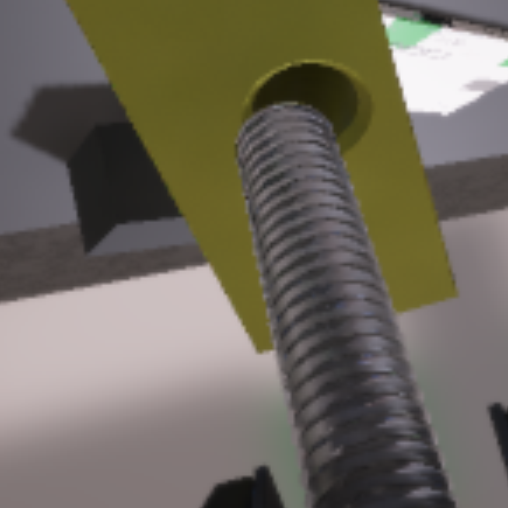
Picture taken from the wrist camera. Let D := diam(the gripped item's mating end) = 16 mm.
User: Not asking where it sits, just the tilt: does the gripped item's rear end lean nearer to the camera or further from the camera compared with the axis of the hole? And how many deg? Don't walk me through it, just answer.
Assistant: 1° nearer

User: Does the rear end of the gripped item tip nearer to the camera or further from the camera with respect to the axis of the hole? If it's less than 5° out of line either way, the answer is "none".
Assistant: none

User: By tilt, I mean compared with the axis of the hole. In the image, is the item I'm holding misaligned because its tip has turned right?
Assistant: No

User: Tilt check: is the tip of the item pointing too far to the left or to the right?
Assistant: left

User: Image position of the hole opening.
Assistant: (307, 115)

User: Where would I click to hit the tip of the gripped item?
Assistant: (283, 140)

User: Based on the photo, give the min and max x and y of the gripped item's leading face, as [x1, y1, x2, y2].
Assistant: [238, 102, 328, 176]

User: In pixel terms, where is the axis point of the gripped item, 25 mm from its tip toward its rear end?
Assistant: (313, 251)

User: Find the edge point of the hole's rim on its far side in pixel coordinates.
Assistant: (314, 155)

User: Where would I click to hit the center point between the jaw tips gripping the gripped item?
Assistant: (397, 496)

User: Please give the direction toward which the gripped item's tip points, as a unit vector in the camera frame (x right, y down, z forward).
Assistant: [-0.17, -0.64, 0.75]

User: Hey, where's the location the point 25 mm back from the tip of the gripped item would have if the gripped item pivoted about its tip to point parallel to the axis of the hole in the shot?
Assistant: (305, 255)

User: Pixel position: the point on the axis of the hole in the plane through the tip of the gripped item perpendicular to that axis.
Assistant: (312, 140)

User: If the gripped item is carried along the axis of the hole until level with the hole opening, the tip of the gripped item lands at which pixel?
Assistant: (279, 115)
